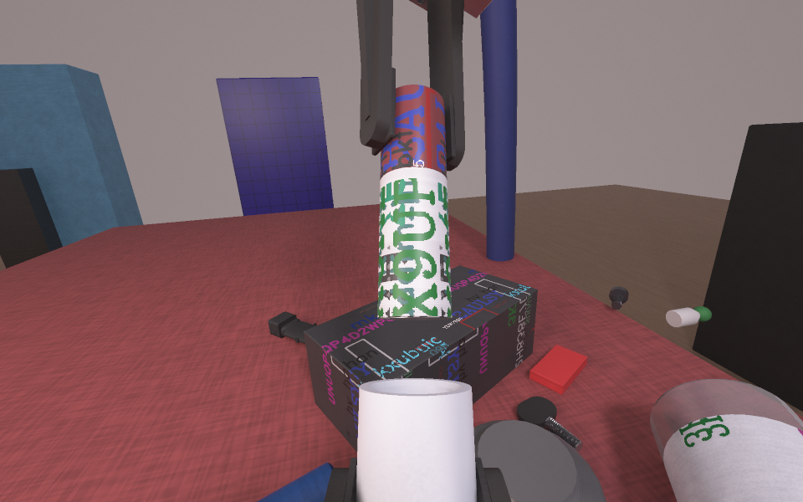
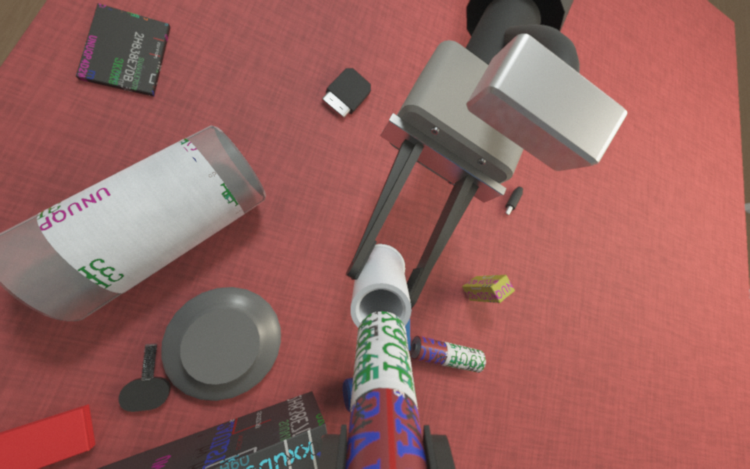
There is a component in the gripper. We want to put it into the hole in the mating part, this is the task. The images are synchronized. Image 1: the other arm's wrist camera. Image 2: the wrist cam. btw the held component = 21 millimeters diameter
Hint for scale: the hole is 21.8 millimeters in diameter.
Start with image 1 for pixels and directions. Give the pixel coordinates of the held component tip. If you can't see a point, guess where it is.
[414, 319]

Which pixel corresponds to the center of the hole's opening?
[415, 385]

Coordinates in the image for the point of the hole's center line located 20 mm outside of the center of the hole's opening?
[414, 310]

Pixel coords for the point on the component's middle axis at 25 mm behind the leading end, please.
[413, 234]

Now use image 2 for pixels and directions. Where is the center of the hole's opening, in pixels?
[380, 310]

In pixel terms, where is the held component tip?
[381, 332]

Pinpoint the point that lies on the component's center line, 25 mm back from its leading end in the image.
[382, 374]

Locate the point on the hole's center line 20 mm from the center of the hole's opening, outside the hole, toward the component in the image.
[381, 335]

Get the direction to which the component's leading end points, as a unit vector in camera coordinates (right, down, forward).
[0.00, -0.29, 0.96]

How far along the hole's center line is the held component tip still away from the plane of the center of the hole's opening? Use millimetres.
18 mm

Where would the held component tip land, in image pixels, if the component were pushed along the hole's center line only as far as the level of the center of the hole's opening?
[380, 310]

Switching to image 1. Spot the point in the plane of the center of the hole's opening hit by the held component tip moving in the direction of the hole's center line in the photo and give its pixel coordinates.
[415, 385]
